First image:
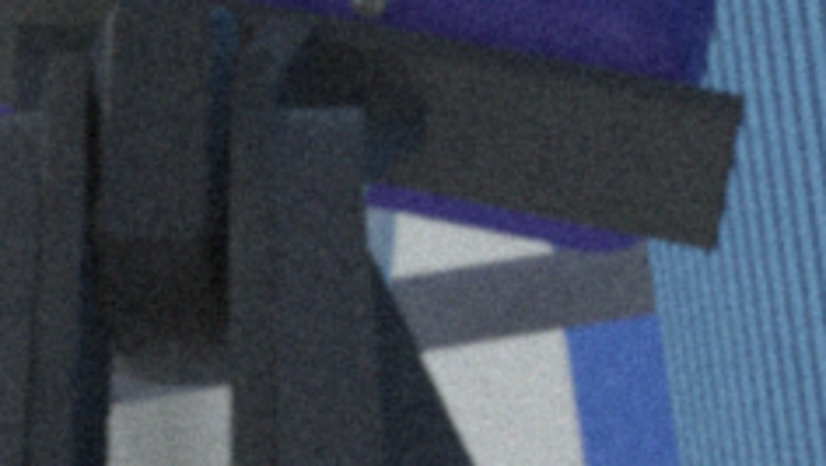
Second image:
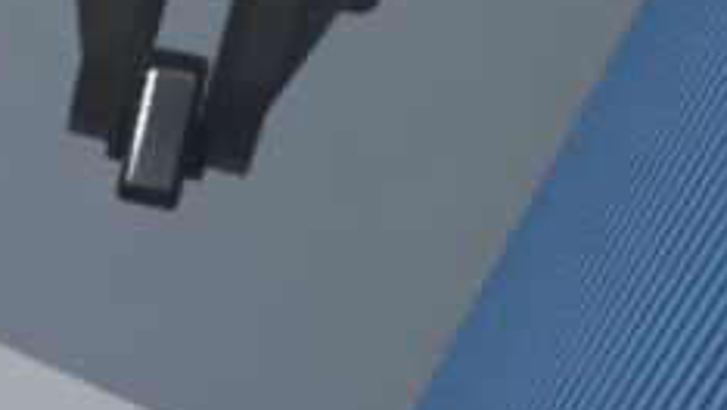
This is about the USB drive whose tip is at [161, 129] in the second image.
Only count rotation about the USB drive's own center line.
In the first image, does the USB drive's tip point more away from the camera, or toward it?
away
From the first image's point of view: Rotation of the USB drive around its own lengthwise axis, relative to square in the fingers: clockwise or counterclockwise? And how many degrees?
3° clockwise
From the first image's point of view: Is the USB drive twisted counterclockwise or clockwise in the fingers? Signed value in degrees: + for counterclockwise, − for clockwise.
-3
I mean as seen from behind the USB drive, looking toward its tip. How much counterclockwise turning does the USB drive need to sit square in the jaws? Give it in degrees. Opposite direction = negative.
+3
